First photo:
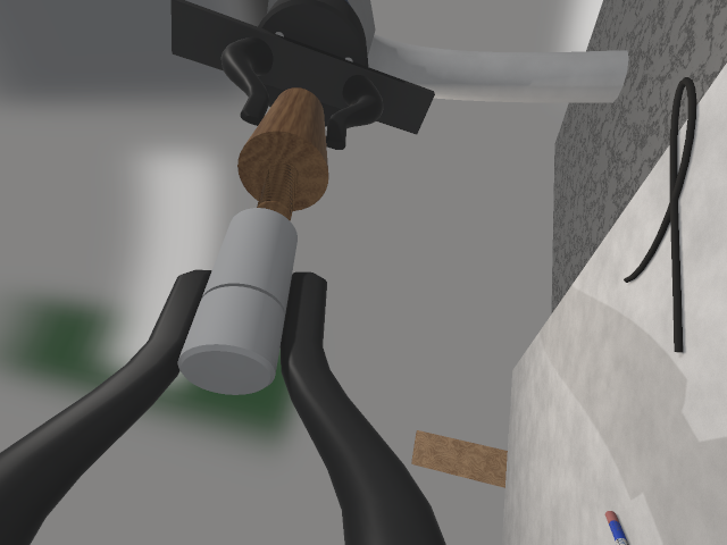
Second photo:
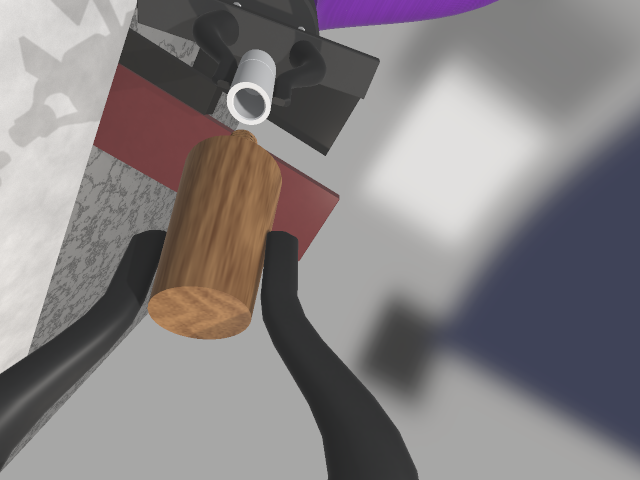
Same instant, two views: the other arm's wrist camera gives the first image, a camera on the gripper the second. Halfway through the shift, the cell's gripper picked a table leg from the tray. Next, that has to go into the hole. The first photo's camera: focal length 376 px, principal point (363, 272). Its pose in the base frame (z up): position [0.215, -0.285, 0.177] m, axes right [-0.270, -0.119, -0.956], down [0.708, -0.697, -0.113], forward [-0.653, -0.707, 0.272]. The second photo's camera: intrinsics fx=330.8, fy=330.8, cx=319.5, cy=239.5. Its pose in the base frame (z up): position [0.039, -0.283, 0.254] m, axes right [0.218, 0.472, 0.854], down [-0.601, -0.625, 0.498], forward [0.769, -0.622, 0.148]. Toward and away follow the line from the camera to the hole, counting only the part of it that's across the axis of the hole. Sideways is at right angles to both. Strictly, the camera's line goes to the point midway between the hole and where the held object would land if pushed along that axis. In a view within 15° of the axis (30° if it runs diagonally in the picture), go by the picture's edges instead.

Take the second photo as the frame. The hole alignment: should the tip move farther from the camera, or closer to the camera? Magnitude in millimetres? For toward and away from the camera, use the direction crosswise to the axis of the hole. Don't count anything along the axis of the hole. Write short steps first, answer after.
The second photo: tip at (243, 141), hole at (248, 104)
The first photo: tip at (273, 216), hole at (263, 235)
Let g be the gap along the axis, d the offset away from the second photo's camera, and s the offset to the right in the second photo
s ≈ 1.2 mm
In the second photo it looks 12.3 mm out along the axis: 0.43 g + 0.9 d - 0.01 s = 12.3
In the first photo it looks 5.9 mm out along the axis: 0.66 g - 0.69 d - 0.28 s = 5.9
Solving: g = 15.8 mm, d = 6.1 mm
=> Closer, 6.1 mm
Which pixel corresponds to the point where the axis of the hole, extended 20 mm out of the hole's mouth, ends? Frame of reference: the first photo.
(276, 189)
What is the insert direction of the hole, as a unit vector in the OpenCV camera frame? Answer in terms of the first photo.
[0.02, 0.71, -0.70]
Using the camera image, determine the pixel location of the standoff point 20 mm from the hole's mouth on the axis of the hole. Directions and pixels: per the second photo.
(242, 130)
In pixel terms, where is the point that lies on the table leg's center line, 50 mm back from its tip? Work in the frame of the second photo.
(217, 246)
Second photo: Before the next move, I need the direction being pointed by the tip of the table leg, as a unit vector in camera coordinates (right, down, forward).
[-0.04, -0.72, 0.69]
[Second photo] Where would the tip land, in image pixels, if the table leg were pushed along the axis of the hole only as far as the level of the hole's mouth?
(248, 120)
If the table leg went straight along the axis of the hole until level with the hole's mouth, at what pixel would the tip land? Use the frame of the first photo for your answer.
(263, 254)
